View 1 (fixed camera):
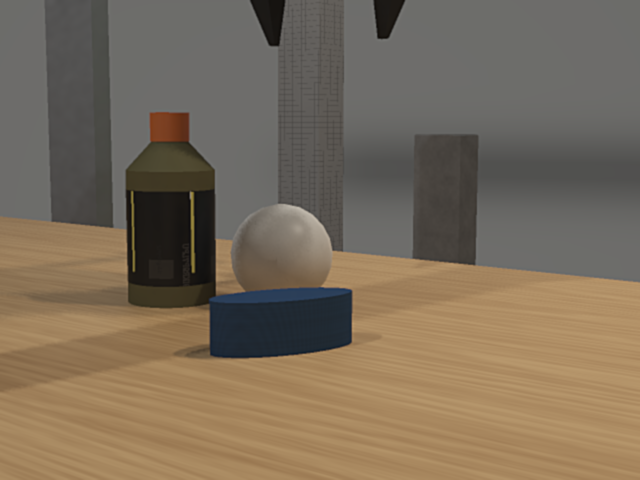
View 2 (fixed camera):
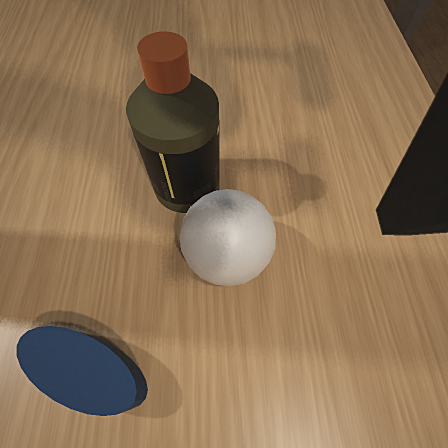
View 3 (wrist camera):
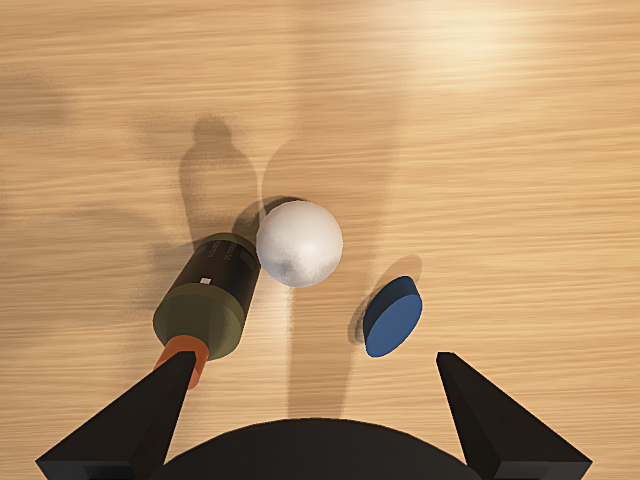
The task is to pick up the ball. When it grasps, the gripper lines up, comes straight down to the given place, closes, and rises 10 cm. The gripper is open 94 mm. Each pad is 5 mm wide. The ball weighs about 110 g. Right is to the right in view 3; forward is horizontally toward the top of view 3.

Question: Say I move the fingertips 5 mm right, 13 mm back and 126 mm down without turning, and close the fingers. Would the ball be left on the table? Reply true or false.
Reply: true
